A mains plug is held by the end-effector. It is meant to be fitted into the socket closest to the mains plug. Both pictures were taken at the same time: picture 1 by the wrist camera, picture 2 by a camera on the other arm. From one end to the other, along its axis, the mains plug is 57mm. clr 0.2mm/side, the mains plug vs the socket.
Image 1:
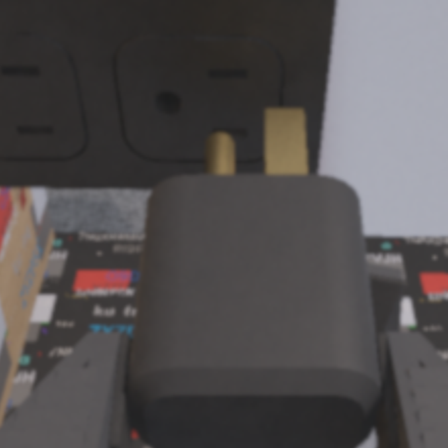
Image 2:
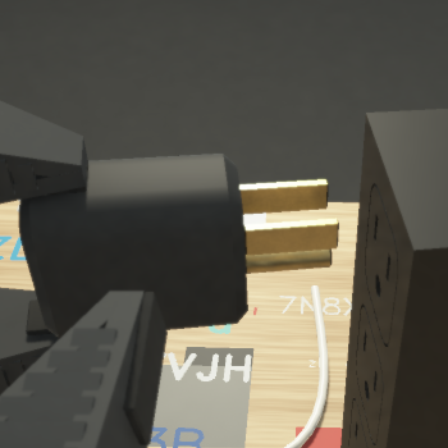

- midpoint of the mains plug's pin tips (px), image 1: (253, 141)
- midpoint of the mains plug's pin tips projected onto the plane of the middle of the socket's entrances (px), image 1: (253, 102)
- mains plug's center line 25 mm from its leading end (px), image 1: (253, 249)
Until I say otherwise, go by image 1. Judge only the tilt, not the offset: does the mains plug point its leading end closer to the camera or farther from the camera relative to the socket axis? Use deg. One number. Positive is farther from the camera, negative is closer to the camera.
0.1
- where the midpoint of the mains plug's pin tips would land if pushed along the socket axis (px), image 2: (383, 229)
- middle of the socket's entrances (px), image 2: (380, 265)
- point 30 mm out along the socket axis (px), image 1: (192, 224)
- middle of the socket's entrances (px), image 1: (200, 104)
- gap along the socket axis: 11 mm
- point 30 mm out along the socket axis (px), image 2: (238, 277)
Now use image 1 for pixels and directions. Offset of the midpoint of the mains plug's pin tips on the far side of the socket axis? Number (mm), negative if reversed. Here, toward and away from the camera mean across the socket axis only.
-1
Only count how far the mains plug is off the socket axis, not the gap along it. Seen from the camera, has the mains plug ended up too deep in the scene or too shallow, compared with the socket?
Too shallow
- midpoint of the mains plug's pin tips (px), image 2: (331, 233)
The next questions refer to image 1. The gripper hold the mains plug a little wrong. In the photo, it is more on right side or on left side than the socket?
Right side
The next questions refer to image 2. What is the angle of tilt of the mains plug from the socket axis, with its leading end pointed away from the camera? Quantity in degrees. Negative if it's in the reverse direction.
0.0
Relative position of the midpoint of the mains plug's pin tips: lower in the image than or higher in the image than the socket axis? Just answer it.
higher
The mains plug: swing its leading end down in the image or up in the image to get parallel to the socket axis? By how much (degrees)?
0.1 degrees up
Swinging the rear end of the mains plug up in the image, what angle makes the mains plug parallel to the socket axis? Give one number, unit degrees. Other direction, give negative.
-0.1
